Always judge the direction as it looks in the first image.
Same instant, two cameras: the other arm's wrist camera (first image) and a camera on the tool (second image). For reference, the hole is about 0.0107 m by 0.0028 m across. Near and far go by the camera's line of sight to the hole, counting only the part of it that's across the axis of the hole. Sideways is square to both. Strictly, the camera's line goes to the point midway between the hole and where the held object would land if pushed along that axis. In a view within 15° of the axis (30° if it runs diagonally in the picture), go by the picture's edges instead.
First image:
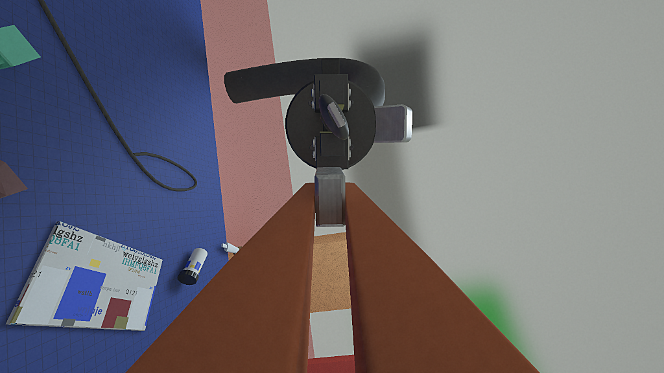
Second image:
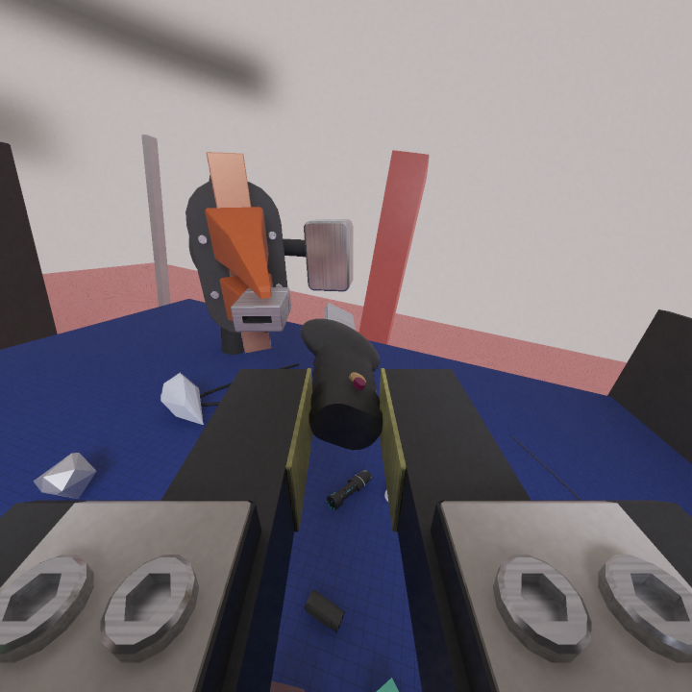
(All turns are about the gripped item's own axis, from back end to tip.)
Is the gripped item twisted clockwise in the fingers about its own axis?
No
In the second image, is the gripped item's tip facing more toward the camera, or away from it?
Away
